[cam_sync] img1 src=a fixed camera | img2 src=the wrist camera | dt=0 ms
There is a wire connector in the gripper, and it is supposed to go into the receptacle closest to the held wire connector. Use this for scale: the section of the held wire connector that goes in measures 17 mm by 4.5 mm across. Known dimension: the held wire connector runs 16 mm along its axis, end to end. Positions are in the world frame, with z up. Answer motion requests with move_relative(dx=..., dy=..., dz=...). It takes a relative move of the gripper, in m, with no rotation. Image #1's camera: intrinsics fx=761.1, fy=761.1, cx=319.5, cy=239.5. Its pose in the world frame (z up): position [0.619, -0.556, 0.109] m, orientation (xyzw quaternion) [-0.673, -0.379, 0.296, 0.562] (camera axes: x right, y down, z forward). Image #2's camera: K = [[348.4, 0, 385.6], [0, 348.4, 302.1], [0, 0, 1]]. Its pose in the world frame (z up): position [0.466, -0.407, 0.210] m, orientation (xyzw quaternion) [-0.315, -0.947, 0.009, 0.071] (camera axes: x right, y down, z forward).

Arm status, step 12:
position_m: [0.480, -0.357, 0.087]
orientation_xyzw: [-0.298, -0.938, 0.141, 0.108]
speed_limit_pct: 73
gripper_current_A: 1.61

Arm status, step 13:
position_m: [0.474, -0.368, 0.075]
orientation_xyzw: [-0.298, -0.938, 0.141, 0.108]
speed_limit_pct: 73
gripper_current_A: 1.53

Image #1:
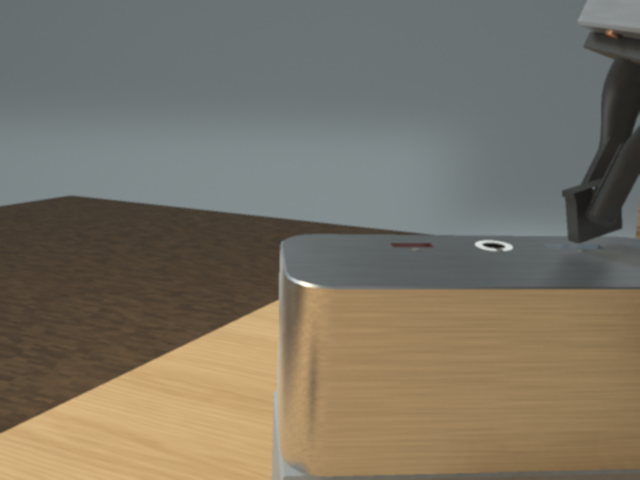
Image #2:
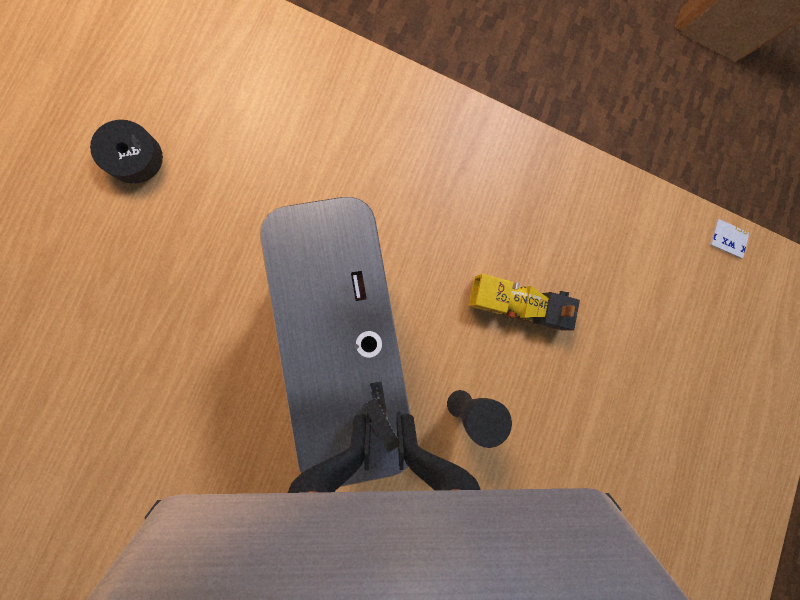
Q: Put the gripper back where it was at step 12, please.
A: move_relative(dx=0.006, dy=0.011, dz=0.012)
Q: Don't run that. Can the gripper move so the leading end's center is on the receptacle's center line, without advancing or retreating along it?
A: move_relative(dx=-0.003, dy=-0.005, dz=0.000)
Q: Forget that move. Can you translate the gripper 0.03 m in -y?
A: move_relative(dx=0.000, dy=-0.030, dz=0.000)
